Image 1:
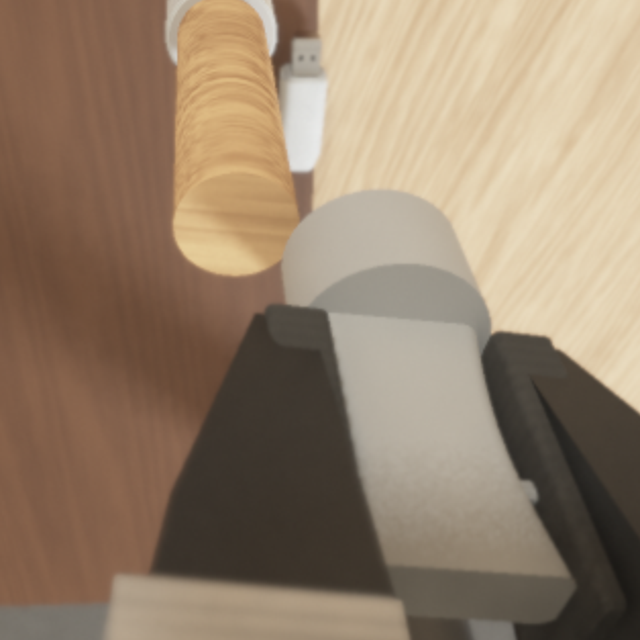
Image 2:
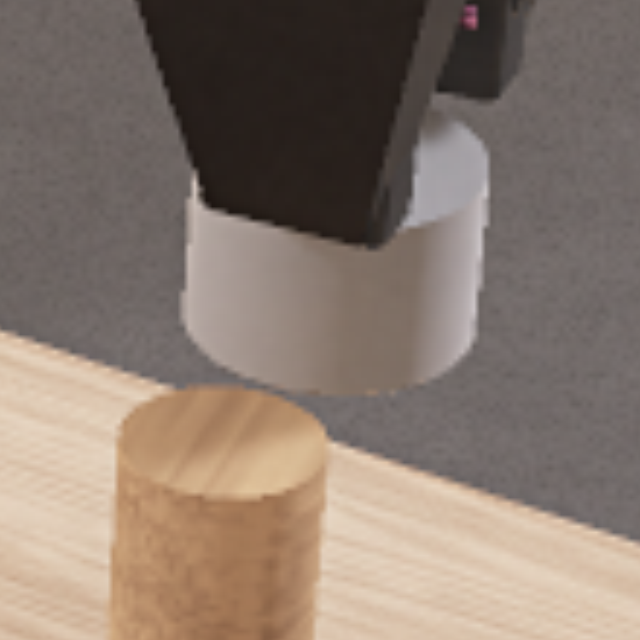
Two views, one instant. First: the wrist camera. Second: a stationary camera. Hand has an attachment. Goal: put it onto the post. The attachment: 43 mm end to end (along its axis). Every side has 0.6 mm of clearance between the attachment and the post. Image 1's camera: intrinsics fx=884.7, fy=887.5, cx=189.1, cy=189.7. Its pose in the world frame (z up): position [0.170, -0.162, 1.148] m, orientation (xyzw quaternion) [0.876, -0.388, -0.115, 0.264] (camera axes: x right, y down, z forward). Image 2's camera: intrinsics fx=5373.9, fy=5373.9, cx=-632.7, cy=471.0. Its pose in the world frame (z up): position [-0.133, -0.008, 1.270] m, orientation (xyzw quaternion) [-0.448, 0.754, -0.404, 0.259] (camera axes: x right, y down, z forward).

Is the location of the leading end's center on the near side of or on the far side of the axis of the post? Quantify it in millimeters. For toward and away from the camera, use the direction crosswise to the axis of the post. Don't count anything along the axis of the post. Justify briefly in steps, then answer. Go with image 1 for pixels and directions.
Image 1: leading end at (369, 261), post at (236, 226)
Image 2: leading end at (328, 323), post at (223, 441)
Let g be the gap along the axis, d the offset away from image 1's camera, and s the offset to the right in image 1
s ≈ 14.8 mm
In image 1 it looks 5.4 mm out along the axis: 0.59 g + 0.8 d - 0.1 s = 5.4
In image 2 it looks 9.2 mm out along the axis: 0.85 g + 0.02 d + 0.53 s = 9.2
Solving: g = 1.4 mm, d = 7.6 mm
=> 7.6 mm to the far side
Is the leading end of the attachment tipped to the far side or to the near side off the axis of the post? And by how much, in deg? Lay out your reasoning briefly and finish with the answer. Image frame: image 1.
If it were straight, the attachment would be seen about 40° from end-on
It's seen about 40° from end-on
Its back end leans 40 - 40 = 0°
=> 0°
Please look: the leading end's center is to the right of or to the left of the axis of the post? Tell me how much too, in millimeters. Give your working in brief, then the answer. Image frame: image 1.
Leading end at (369, 261), post at (236, 226)
Gap along the axis ≈ 1.4 mm
Pushed straight on, it lands at (367, 254)
Its miss has a component of 123.8 px right
Scale that way ≈ 8.39 px/mm
Offset = 123.8 / 8.39 = 14.8 mm
=> 14.8 mm right
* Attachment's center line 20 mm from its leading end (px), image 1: (403, 383)
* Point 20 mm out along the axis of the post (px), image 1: (245, 343)
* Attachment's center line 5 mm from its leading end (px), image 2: (332, 264)
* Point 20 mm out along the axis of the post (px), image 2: (240, 198)
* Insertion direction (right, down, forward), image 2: [0.03, 0.84, 0.54]
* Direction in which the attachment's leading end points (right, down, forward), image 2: [0.03, 0.84, 0.54]
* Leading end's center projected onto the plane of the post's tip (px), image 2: (326, 339)
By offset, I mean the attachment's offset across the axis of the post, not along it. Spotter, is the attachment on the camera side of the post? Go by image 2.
No
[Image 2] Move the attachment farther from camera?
No
